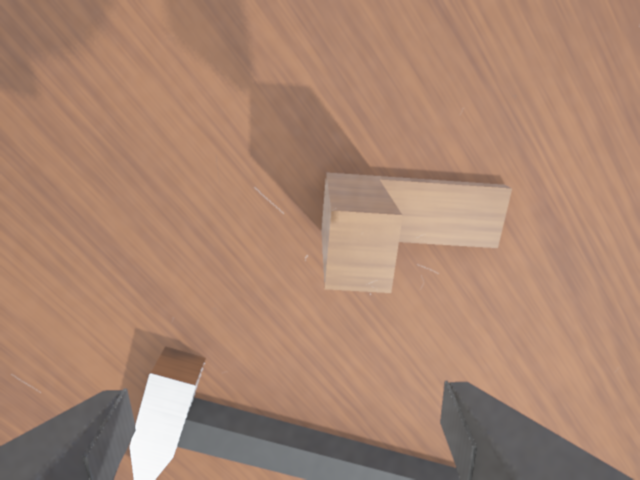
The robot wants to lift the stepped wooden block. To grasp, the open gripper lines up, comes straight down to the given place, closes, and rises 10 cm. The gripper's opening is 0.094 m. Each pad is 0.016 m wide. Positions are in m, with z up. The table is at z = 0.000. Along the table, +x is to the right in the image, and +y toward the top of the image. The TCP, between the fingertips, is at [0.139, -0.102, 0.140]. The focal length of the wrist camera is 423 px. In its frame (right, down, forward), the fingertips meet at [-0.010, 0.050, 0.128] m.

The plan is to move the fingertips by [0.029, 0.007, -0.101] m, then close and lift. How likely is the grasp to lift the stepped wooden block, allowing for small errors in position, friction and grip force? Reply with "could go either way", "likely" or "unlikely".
likely

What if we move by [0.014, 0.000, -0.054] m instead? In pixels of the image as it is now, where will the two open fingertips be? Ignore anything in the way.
[217, 314] and [439, 309]

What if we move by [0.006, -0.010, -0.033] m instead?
[185, 366] and [429, 360]

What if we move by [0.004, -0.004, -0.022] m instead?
[169, 372] and [433, 365]

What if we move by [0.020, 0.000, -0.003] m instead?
[199, 400] and [501, 393]

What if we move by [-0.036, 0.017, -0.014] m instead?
[26, 337] and [321, 330]

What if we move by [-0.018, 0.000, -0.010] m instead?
[87, 387] and [377, 380]
